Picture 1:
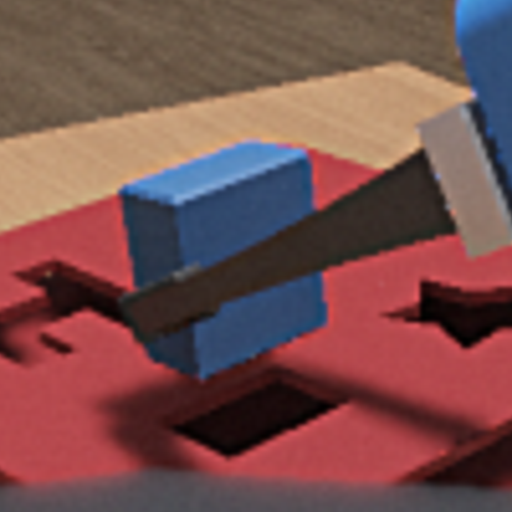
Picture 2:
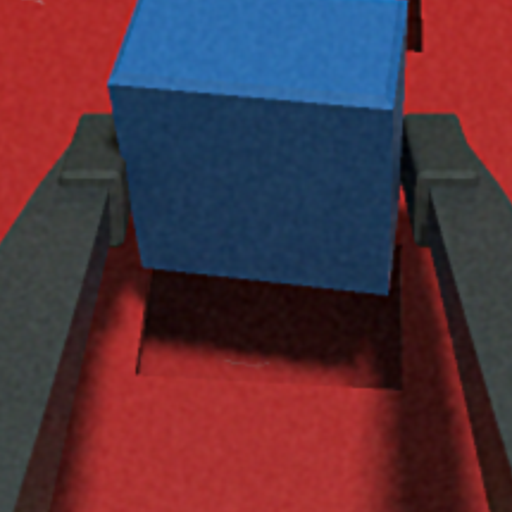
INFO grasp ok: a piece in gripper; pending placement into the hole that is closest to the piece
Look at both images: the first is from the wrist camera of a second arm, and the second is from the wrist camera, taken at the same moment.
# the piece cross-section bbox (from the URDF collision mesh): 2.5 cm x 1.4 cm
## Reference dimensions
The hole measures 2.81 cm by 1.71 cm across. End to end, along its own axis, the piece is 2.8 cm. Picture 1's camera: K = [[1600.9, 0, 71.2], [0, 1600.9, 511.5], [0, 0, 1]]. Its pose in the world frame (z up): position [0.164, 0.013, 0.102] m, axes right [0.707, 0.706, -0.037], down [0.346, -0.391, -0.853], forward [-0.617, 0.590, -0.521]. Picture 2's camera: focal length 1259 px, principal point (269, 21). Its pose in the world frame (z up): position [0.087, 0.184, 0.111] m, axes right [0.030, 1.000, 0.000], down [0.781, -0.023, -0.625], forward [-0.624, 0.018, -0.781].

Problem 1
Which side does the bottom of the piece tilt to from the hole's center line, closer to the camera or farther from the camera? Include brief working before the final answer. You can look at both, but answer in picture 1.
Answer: Bottom at (237, 345)
20 mm back along its center line: (220, 220)
If it were straight, that would be at (240, 222)
The difference has a component of 3.0 px farther from the camera
At about 2.49 px/mm, that's 3.0 / 2.49 = 1.2 mm
Its upper end leans asin(1.2 / 20) = 3° that way, so its bottom points closer to the camera
So: Closer

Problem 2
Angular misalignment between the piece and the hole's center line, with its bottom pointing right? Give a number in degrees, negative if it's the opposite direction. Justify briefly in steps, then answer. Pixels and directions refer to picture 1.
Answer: Bottom at (237, 345)
20 mm back along its center line: (220, 220)
If it were straight, that would be at (240, 222)
The difference has a component of 19.5 px left
At about 6.79 px/mm, that's 19.5 / 6.79 = 2.9 mm
Its upper end leans asin(2.9 / 20) = 8° that way, so its bottom points right
So: 8

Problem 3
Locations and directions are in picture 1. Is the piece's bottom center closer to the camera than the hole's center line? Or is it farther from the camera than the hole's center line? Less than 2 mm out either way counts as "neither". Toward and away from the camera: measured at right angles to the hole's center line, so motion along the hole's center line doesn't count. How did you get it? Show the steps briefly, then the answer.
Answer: Picture 1: bottom at (237, 345), hole at (255, 409)
Picture 2: bottom at (275, 230), hole at (273, 307)
Let g be the gap along the axis, d the offset away from picture 1's camera, and s the offset to the right in picture 1
s ≈ -3.0 mm
In picture 1 it looks 9.9 mm out along the axis: 0.88 g + 0.47 d = 9.9
In picture 2 it looks 0.1 mm across the axis (right is positive): 0.75 d + 0.66 s = 0.1
Solving: g = 9.8 mm, d = 2.8 mm
So: Farther

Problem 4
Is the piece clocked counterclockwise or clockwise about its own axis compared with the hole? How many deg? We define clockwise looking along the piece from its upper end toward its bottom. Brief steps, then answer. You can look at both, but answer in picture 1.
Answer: Across its bottom, its midline runs from (177, 371) to (295, 320)
Matched to the hole, that would run from (182, 373) to (290, 318)
So it's rolled about 6° clockwise
So: 6° clockwise

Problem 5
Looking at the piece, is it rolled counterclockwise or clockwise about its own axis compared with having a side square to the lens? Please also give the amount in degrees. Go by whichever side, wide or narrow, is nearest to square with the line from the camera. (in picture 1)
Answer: 36° counterclockwise

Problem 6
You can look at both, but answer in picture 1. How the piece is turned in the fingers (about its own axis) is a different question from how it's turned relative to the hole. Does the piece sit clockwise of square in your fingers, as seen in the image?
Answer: Yes

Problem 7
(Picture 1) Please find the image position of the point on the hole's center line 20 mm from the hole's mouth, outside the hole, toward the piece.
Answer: (258, 290)

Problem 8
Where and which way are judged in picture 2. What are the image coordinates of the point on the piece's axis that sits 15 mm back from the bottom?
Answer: (268, 133)

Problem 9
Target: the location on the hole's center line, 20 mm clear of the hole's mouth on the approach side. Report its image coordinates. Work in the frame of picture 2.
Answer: (274, 214)

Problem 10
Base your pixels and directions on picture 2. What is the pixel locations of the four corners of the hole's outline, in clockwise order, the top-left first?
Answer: (153, 231), (402, 244), (403, 390), (135, 375)

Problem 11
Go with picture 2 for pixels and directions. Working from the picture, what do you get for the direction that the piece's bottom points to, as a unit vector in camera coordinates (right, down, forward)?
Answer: [0.05, 0.73, 0.68]

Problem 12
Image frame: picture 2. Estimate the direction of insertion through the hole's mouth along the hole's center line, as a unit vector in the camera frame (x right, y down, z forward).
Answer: [0.00, 0.62, 0.78]

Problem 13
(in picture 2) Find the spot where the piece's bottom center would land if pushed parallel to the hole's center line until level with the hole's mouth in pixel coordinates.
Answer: (274, 273)

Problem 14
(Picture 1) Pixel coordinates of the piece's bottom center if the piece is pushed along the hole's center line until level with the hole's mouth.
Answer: (236, 401)
